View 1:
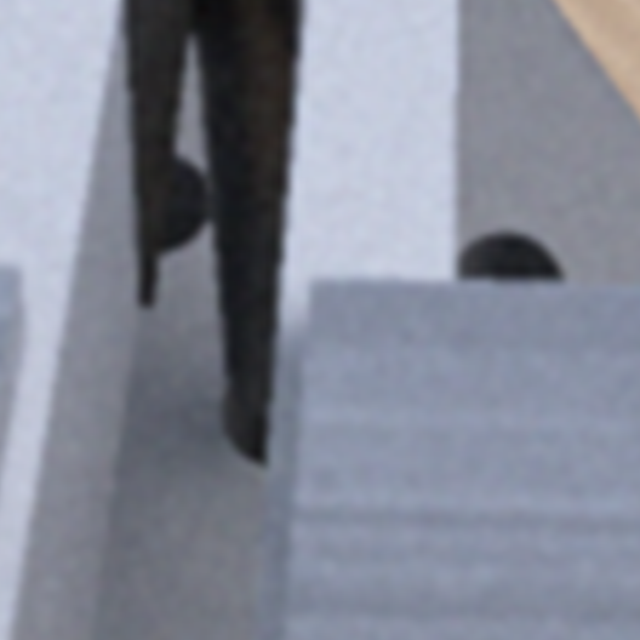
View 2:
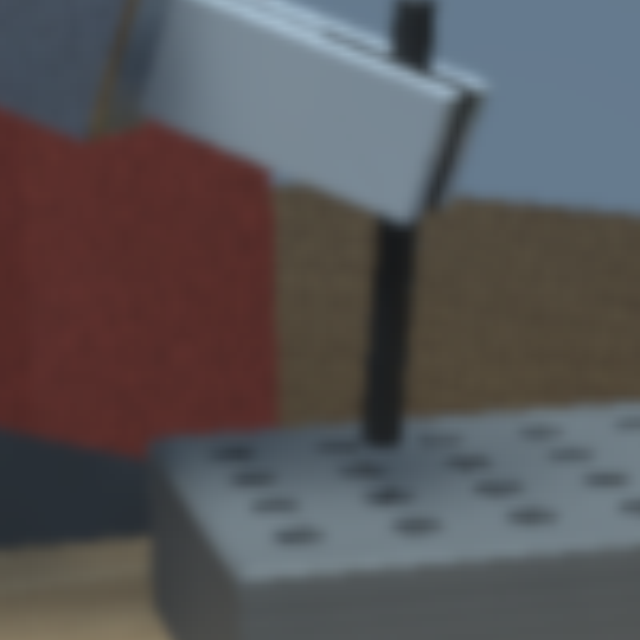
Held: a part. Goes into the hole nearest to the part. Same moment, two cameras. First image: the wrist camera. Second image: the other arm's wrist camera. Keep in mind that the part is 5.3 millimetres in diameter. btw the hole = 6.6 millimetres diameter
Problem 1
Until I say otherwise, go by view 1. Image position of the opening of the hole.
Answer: (280, 410)
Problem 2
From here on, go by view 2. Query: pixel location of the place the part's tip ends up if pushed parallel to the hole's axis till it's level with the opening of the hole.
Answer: (381, 497)
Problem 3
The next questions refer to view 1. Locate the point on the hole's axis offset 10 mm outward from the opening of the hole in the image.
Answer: (275, 335)
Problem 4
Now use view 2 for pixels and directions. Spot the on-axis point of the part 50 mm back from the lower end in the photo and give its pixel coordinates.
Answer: (412, 43)
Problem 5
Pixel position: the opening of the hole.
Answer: (388, 497)
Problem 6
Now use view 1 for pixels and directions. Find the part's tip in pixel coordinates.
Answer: (275, 376)
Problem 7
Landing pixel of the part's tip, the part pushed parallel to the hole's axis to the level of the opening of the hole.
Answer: (279, 427)
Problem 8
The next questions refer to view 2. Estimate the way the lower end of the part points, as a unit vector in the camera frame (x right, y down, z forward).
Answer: [-0.09, 0.98, 0.20]
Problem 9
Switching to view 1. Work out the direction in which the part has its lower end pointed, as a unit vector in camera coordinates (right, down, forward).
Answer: [0.00, 0.65, 0.76]
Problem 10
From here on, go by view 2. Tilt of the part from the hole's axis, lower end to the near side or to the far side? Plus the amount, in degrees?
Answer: far side, 1 degree
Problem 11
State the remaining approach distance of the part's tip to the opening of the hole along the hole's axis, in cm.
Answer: 0.7 cm
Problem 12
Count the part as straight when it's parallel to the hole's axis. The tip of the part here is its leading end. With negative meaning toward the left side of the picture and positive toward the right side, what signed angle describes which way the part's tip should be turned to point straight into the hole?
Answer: +5°
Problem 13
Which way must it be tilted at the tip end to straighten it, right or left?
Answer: right
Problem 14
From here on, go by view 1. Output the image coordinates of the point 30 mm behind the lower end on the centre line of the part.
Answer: (254, 42)
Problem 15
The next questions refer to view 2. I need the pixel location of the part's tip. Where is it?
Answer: (380, 443)
